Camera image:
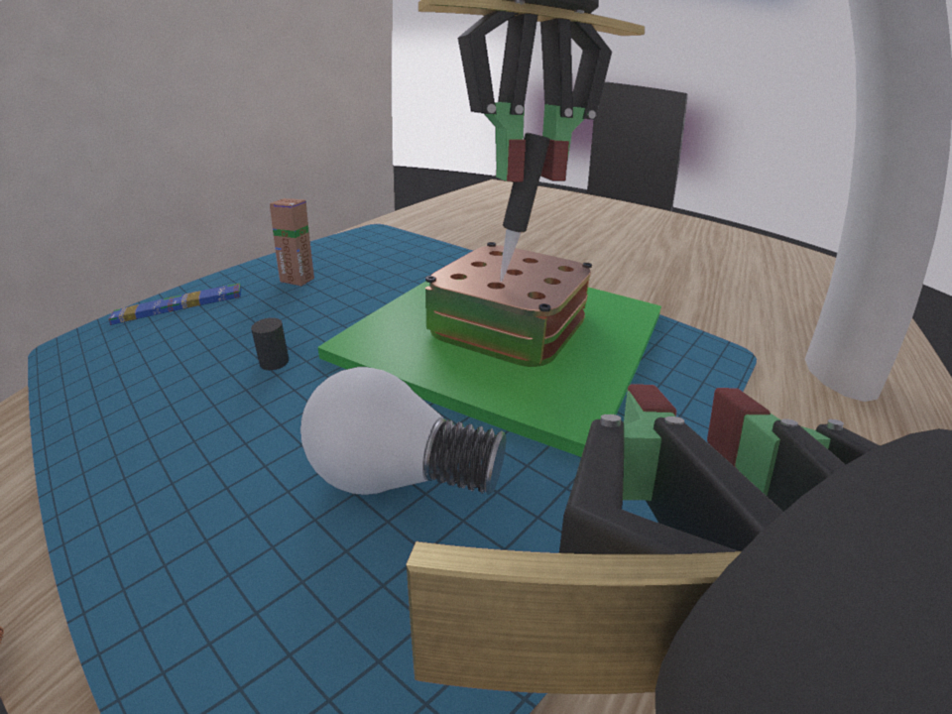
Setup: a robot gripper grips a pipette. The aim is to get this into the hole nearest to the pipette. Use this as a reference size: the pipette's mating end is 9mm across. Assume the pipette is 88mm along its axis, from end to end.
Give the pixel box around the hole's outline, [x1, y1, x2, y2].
[486, 282, 505, 289]

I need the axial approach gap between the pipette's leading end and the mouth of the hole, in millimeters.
3

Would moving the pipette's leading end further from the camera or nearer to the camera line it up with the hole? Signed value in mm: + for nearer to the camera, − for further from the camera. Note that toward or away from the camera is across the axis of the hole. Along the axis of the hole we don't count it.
1

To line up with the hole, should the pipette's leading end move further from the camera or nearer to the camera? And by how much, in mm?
1 mm nearer

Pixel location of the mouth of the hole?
[496, 285]

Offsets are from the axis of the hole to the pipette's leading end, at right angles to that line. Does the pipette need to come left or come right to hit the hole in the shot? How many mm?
Left, 3 mm

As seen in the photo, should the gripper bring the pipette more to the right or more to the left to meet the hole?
It should bring it more to the left.

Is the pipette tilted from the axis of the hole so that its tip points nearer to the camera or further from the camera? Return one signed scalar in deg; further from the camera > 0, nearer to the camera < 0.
-5

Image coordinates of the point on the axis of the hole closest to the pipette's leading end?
[496, 281]

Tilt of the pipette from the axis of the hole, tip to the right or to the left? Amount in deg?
11° left

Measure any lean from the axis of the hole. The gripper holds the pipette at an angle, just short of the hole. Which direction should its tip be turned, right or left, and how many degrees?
Right, 11 degrees

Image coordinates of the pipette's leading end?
[500, 281]

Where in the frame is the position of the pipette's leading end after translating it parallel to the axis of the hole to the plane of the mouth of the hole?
[500, 285]

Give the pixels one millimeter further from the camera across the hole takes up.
0.7

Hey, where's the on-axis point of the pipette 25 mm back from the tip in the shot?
[511, 241]
